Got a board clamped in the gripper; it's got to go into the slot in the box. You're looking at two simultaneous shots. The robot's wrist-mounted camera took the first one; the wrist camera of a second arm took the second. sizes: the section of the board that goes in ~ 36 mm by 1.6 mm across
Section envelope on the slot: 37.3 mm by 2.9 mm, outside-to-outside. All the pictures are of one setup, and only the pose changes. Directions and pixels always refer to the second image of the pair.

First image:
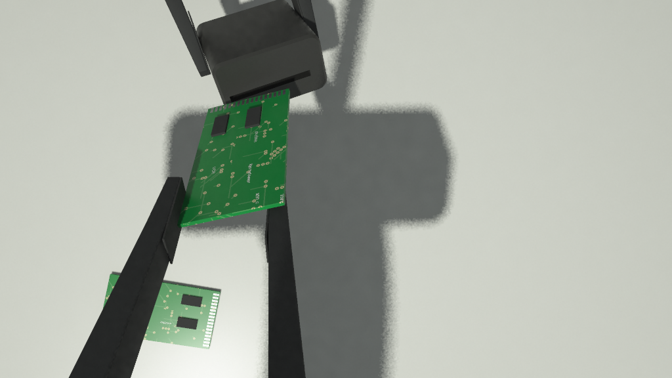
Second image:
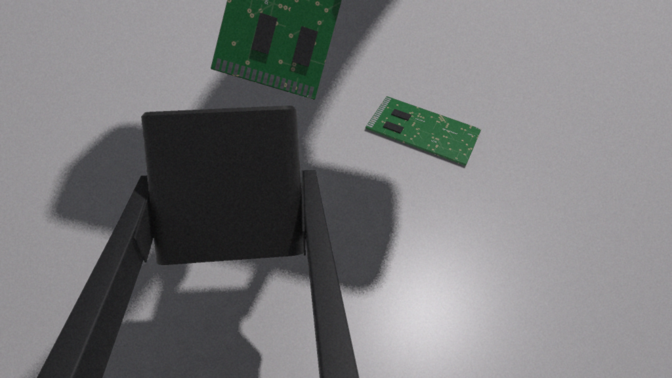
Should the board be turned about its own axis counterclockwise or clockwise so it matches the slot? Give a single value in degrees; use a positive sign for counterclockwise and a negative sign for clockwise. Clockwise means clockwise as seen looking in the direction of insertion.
-5
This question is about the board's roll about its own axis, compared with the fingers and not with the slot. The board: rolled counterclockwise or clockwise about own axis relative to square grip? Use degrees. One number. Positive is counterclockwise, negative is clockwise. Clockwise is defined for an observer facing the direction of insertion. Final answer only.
17
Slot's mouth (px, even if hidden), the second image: (231, 110)
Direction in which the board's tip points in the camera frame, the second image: [-0.27, 0.96, 0.10]
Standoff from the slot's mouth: 8 mm

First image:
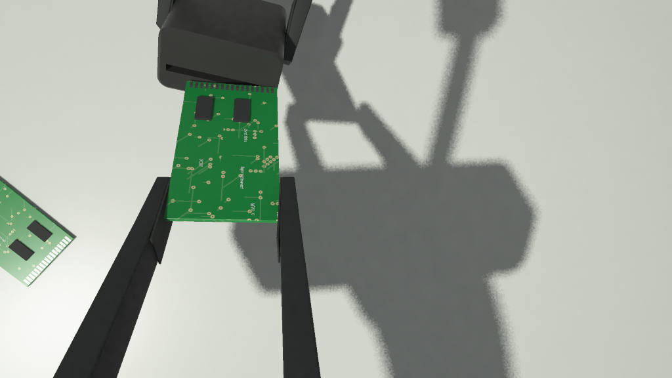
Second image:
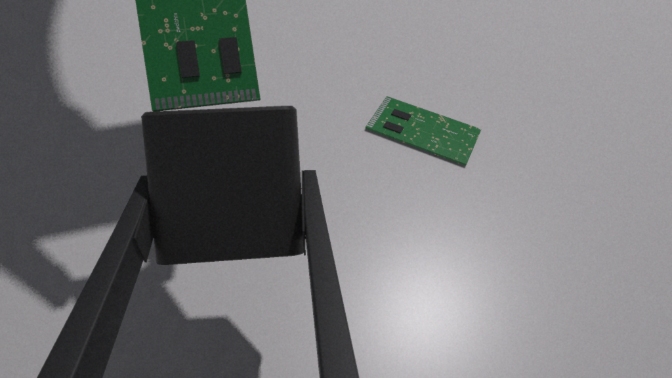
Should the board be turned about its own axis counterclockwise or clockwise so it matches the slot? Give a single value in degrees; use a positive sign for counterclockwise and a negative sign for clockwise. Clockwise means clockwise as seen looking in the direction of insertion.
-7
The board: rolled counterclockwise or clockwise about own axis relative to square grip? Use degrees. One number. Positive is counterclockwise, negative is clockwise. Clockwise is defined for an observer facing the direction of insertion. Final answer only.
-7
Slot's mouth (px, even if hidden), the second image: (231, 110)
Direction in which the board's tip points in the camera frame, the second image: [0.15, 0.99, 0.01]
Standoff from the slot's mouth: 2 mm

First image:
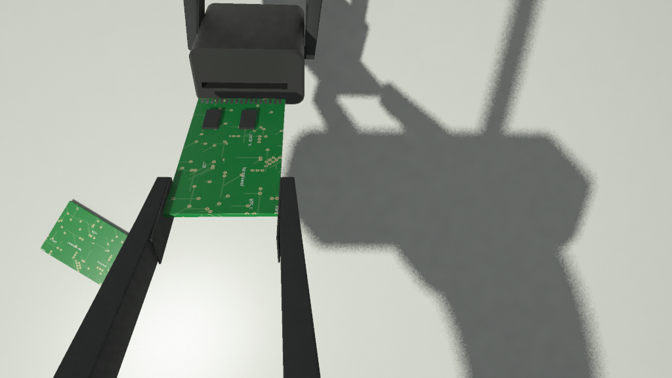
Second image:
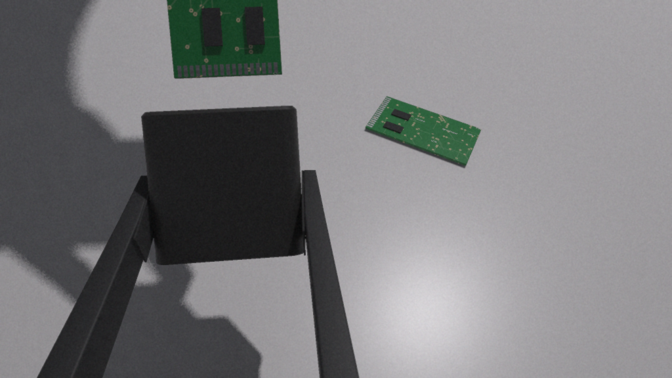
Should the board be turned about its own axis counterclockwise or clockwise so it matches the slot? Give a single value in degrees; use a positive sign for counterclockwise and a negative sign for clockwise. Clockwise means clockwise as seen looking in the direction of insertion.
0
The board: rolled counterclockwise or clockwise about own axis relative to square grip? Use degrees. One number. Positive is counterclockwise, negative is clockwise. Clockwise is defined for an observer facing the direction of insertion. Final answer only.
0
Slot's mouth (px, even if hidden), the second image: (231, 110)
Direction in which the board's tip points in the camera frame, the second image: [0.05, 0.99, 0.13]
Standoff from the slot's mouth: 11 mm

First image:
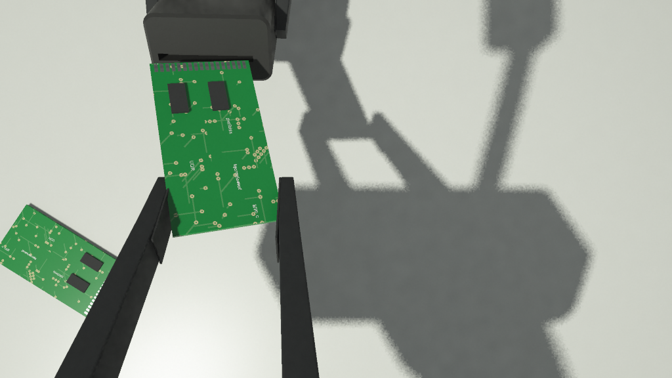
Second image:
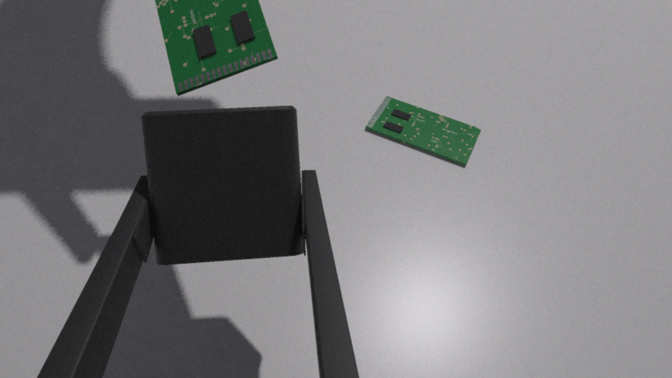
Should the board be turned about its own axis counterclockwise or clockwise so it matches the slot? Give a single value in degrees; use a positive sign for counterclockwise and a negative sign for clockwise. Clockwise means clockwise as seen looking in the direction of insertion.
9
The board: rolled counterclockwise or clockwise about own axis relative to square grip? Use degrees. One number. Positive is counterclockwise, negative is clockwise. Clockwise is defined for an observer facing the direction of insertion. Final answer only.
-12
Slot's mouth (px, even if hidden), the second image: (231, 110)
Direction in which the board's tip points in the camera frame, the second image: [0.31, 0.88, -0.35]
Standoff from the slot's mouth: 11 mm

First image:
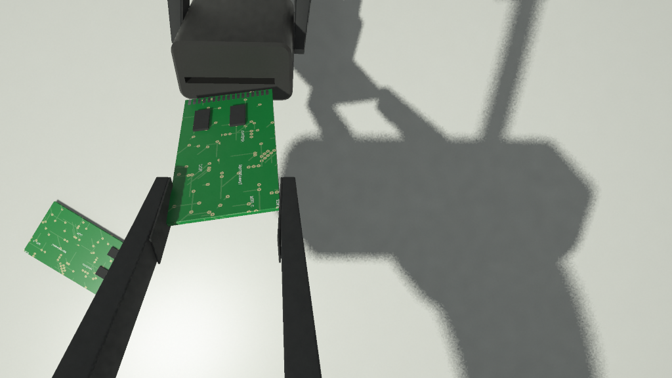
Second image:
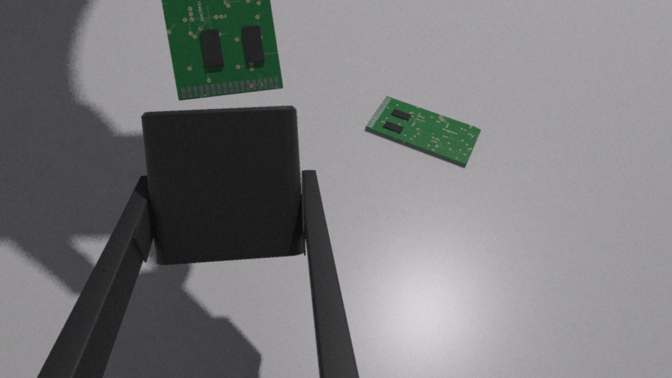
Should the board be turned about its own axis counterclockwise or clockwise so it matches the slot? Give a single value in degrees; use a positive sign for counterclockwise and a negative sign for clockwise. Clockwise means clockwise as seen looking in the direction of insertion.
-6
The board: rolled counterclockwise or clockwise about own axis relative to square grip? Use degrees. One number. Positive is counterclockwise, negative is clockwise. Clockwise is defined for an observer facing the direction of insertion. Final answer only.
6
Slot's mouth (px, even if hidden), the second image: (231, 110)
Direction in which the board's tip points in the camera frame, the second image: [0.14, 0.99, 0.09]
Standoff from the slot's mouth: 6 mm
